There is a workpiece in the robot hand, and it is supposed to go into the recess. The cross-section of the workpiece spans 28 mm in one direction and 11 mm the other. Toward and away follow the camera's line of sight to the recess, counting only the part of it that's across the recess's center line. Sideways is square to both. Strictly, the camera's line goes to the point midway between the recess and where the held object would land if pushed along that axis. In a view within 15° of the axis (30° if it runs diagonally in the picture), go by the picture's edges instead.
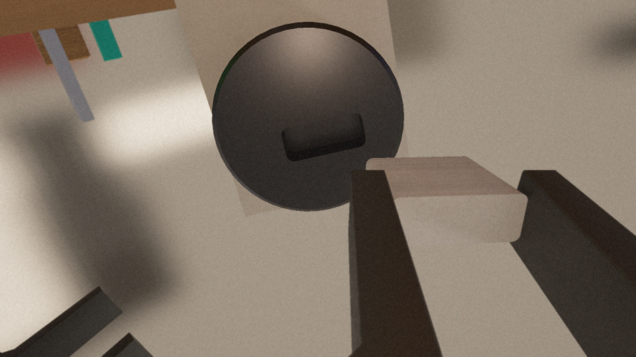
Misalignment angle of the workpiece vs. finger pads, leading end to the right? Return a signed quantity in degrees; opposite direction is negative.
-4
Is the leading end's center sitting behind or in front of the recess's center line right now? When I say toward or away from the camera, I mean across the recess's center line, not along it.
Behind
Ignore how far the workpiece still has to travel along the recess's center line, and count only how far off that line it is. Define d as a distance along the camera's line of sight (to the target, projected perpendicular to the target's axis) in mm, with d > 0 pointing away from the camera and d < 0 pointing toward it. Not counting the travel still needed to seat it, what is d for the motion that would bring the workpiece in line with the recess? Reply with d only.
-10.4
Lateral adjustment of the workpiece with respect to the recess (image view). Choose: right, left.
Left
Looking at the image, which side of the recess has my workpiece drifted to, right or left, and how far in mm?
Right, 21.0 mm
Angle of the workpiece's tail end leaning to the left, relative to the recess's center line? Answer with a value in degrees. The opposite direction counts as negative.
-3
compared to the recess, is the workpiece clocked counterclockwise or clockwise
clockwise
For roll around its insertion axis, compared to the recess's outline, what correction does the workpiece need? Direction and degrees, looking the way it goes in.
Counterclockwise 13°
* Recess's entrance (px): (323, 137)
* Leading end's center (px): (417, 176)
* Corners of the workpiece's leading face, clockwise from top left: (366, 158), (470, 155), (465, 194), (364, 197)
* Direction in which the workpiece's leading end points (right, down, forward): [-0.07, -0.35, 0.93]
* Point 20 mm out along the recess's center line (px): (326, 154)
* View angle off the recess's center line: 15°
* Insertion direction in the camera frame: [-0.02, -0.36, 0.93]
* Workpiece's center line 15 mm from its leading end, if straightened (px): (434, 199)
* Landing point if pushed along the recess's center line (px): (387, 137)
